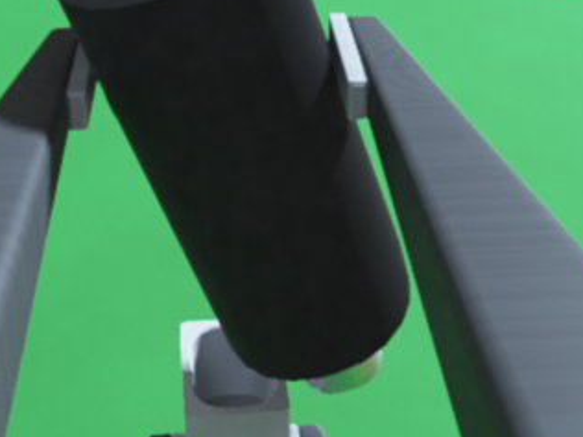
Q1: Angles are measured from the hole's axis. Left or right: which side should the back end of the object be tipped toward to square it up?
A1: Right
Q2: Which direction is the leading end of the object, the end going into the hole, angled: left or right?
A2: right
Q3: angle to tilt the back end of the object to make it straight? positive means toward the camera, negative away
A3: -11°
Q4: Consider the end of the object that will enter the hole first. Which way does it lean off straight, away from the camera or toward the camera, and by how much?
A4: Away from the camera, 11°
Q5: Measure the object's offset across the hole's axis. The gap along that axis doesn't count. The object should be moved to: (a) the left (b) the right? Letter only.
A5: a
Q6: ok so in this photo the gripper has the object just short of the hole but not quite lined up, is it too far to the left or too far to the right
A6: too far to the right
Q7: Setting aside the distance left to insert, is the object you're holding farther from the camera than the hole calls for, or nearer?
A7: Farther
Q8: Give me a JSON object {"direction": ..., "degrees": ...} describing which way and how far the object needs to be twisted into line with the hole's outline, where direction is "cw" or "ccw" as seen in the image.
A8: {"direction": "ccw", "degrees": 2}
